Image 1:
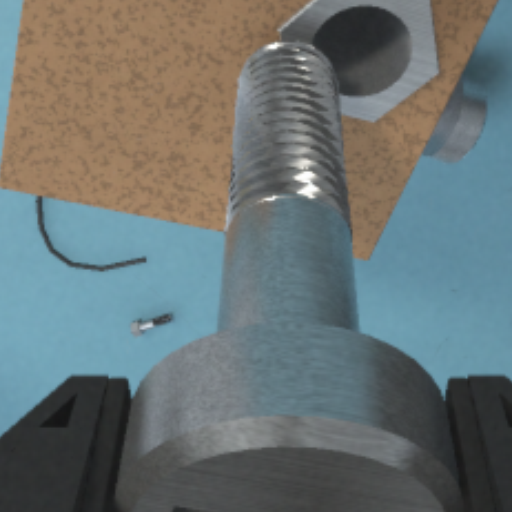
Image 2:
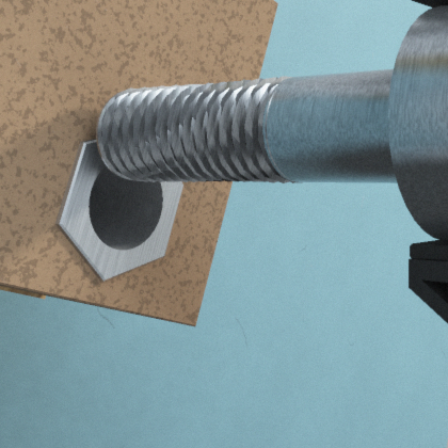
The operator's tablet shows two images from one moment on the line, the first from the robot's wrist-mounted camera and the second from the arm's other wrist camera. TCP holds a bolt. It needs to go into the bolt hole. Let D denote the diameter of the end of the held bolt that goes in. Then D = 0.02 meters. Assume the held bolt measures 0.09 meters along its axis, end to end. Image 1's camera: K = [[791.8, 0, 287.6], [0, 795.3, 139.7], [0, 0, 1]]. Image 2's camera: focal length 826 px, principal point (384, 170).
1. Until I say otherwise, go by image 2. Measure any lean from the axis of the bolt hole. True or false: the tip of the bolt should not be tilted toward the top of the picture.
False
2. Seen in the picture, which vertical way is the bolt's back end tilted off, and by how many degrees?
Up, 3.1°
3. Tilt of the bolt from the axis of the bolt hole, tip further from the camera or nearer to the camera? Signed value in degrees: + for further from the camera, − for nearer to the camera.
1.7
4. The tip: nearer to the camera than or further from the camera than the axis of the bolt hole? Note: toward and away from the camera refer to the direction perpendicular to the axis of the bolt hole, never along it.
Nearer
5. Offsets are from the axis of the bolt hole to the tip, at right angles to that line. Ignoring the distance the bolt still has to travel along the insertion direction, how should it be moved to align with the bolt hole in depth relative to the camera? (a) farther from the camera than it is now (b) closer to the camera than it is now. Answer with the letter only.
a
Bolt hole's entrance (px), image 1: (361, 53)
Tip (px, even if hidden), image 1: (288, 81)
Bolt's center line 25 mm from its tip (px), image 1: (288, 160)
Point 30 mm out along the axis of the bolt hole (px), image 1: (384, 139)
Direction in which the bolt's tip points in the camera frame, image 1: [0.00, -0.60, 0.80]
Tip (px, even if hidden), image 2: (131, 135)
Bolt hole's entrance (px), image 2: (127, 203)
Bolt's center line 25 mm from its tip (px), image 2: (217, 132)
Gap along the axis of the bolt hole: 4.4 mm
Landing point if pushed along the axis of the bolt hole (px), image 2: (117, 134)
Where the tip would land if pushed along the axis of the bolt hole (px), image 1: (286, 70)
